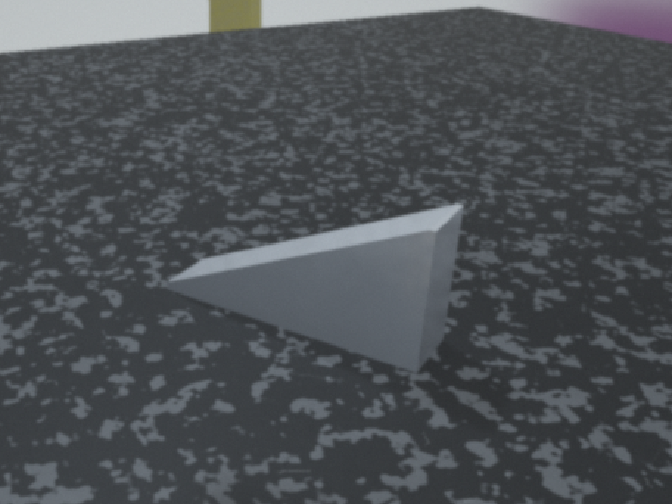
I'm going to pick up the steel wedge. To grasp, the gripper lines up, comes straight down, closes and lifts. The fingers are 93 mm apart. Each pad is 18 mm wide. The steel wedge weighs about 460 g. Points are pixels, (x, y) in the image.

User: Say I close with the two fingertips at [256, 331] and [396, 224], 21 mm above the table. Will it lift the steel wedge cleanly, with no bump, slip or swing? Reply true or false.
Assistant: true
